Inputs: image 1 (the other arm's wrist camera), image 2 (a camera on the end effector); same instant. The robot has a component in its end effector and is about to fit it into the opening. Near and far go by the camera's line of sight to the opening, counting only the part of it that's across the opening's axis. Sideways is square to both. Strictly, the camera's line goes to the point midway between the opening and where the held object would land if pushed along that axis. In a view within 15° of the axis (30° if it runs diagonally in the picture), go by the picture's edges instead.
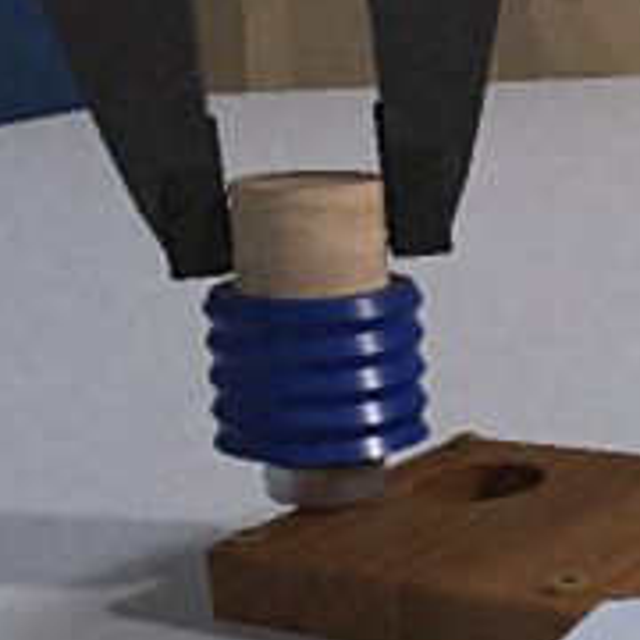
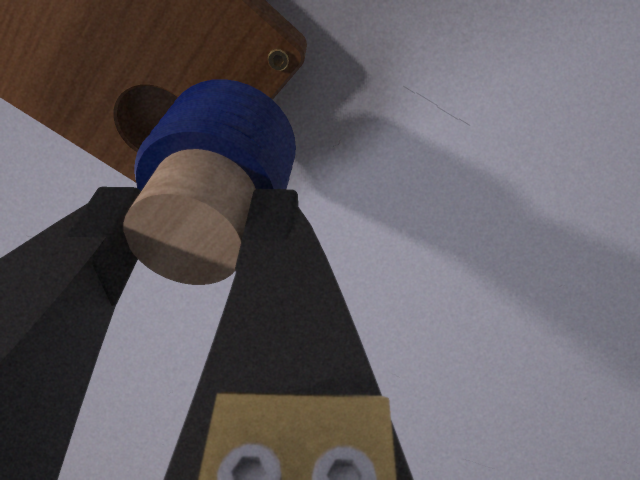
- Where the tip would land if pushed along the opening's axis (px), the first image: (327, 498)
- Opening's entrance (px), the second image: (156, 125)

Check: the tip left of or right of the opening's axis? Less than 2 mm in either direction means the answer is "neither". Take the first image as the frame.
Left

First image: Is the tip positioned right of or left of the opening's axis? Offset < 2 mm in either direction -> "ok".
Left
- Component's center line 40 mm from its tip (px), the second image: (195, 219)
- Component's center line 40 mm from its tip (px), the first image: (309, 230)
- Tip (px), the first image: (326, 490)
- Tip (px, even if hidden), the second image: (239, 127)
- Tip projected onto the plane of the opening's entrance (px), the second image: (240, 124)

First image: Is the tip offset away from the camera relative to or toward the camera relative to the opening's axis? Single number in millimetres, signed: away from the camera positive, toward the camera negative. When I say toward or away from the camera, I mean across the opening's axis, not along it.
-1

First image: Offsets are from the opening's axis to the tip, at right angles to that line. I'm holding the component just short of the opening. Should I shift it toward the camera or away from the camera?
I should shift it away from the camera.

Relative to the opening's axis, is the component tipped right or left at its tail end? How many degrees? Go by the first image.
Right, 3°
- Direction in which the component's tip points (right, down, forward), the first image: [0.01, 0.96, 0.28]
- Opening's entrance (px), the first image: (474, 480)
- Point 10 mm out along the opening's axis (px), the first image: (468, 418)
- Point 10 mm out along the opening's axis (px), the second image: (144, 142)

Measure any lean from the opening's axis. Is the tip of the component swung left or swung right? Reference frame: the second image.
It's swung right.

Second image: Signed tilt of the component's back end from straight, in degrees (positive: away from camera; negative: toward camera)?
+2°

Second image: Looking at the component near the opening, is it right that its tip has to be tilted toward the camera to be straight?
No
